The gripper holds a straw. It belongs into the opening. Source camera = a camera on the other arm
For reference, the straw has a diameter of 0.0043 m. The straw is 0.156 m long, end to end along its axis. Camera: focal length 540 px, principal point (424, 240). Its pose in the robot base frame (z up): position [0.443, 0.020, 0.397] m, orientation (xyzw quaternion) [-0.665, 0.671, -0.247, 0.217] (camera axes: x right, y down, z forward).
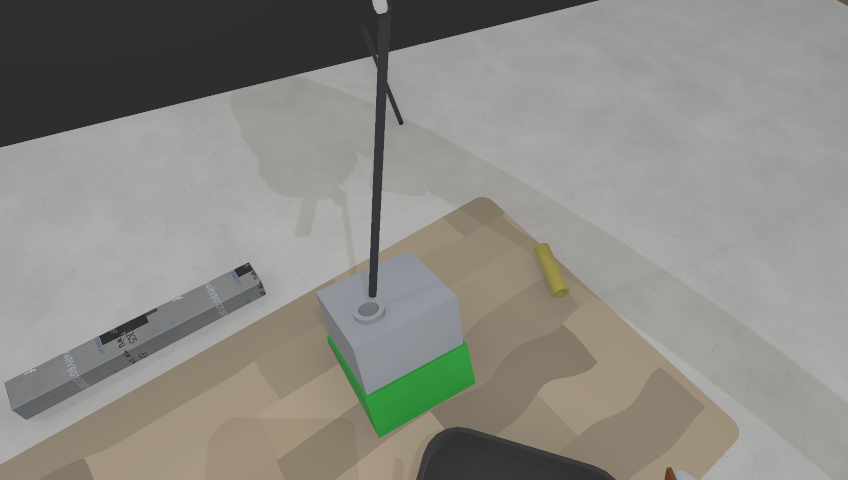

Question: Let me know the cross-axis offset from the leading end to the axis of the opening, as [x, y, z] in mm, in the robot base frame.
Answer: [-3.6, 3.1, 0.6]

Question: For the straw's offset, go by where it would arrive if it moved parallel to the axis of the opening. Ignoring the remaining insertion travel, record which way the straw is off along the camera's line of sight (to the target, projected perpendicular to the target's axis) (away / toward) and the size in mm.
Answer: Away, 2.9 mm

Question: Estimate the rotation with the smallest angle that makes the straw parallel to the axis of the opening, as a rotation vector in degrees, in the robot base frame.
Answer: [-12, -3, 4]

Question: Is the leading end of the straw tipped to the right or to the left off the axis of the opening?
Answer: left

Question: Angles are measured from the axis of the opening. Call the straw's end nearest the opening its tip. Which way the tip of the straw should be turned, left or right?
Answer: It should be turned to the right.

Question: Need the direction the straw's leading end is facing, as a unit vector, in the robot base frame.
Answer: [-0.33, 0.06, -0.94]
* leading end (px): (372, 295)
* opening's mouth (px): (368, 309)
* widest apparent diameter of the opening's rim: 21 px
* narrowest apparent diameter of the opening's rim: 14 px
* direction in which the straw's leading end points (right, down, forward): [-0.09, 0.84, 0.53]
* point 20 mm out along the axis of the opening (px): (361, 280)
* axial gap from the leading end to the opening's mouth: 0.0062 m
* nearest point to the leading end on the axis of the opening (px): (366, 300)
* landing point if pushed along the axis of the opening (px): (374, 303)
